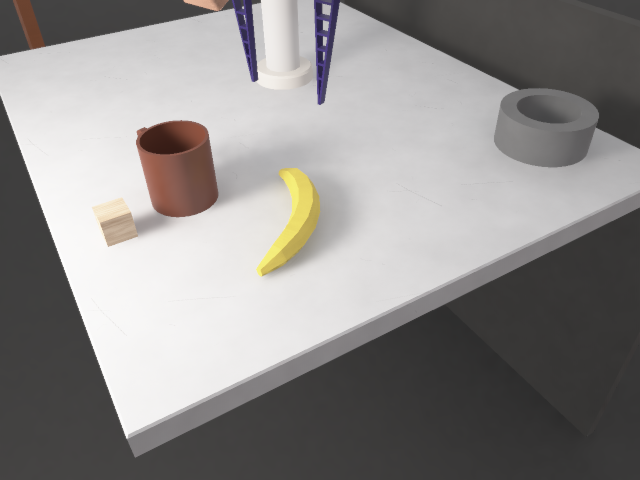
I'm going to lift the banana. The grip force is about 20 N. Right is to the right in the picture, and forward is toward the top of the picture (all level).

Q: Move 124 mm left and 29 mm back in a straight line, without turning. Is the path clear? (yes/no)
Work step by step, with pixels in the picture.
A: Path of the gripper's tip: (286, 91) to (169, 105)
Height above the table: 101 mm to 101 mm
Nothing is in the way.
Answer: yes
